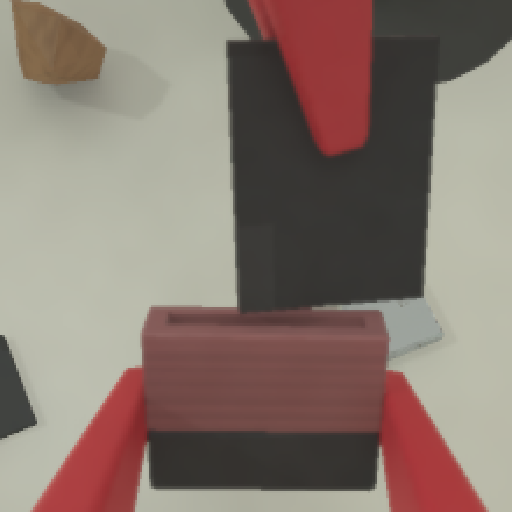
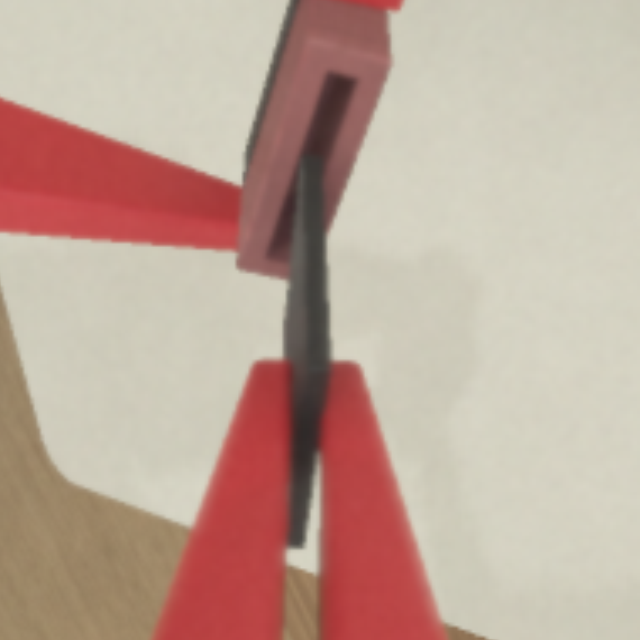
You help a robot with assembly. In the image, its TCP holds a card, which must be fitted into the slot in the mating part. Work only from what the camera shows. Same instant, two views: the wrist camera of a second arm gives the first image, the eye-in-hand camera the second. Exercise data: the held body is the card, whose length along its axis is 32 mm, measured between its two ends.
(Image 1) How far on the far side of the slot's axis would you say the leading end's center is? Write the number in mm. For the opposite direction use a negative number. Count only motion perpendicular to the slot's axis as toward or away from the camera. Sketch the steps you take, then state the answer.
Image 1: leading end at [331, 303], slot at [266, 320]
Image 2: leading end at [301, 247], slot at [308, 174]
Let g be the gap along the axis, d the offset away from image 1's camera, and s the offset to the right in image 1
s ≈ 8.3 mm
In image 1 it looks 2.3 mm out along the axis: 0.91 g + 0.42 d - 0.02 s = 2.3
In image 2 it looks -0.7 mm across the axis (right is positive): 0.95 d - 0.3 s = -0.7
Solving: g = 1.8 mm, d = 1.9 mm
Answer: 1.9
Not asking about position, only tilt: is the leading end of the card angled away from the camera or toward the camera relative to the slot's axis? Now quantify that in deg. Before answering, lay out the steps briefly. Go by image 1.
If it were straight, the card would be seen about 66° from end-on
It's seen about 67° from end-on
Its back end leans 67 - 66 = 1° away from the camera, so its leading end points toward the camera
Answer: Toward, 1°
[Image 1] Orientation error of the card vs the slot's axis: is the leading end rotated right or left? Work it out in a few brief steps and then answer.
Leading end at [331, 303]
10 mm back along its center line: [332, 228]
If it were straight, that would be at [335, 228]
The difference has a component of 3.2 px left
At about 8.14 px/mm, that's 3.2 / 8.14 = 0.4 mm
Its back end leans asin(0.4 / 10) = 2° that way, so its leading end points right
Answer: Right
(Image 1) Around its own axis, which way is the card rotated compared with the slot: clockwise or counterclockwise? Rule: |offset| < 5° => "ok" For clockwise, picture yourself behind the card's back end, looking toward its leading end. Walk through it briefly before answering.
Across its leading end, its midline runs from [238, 311] to [420, 295]
Matched to the slot, that would run from [237, 305] to [424, 301]
So it's rolled about 10° counterclockwise
Answer: Counterclockwise
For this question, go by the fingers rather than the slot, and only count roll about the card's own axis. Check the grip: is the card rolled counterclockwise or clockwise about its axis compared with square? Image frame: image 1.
Clockwise
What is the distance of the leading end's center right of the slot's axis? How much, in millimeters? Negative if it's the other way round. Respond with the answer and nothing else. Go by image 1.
8.3
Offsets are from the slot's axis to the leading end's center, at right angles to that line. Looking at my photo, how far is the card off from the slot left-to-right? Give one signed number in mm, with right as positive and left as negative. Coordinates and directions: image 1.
+8.3 mm
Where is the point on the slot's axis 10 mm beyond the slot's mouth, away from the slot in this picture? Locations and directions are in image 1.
[267, 245]
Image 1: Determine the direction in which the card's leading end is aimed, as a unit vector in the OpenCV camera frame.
[0.01, 0.90, 0.44]
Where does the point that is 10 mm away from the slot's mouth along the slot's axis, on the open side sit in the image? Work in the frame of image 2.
[308, 233]
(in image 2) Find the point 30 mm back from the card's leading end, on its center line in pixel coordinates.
[305, 449]
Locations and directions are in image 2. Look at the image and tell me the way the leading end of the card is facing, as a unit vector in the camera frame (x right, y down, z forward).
[-0.06, -0.67, 0.74]
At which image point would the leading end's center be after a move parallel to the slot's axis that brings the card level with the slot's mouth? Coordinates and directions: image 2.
[301, 236]
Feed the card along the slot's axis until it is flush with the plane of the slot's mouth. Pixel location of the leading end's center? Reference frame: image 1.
[330, 316]
